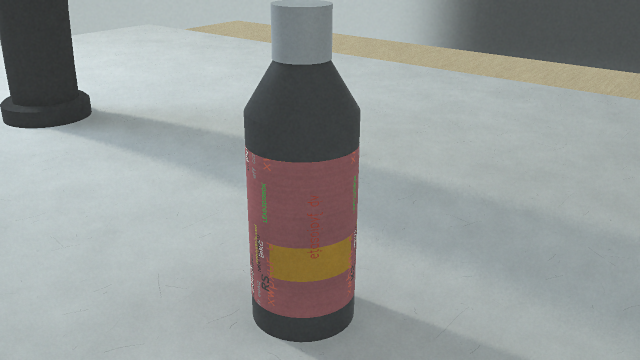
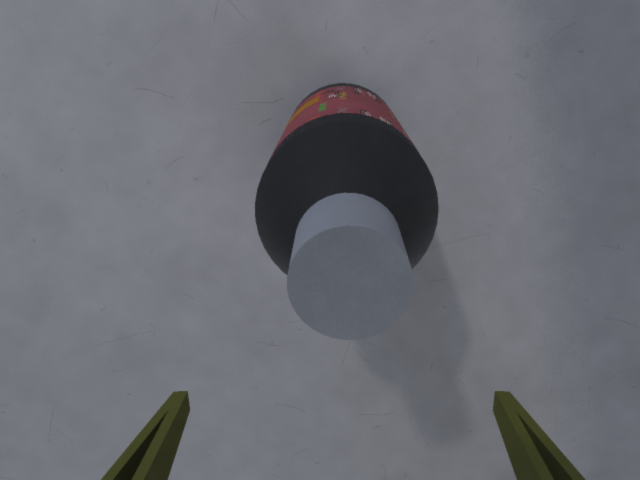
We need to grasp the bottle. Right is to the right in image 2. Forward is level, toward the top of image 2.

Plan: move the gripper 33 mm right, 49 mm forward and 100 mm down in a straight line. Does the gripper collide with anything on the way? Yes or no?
Yes
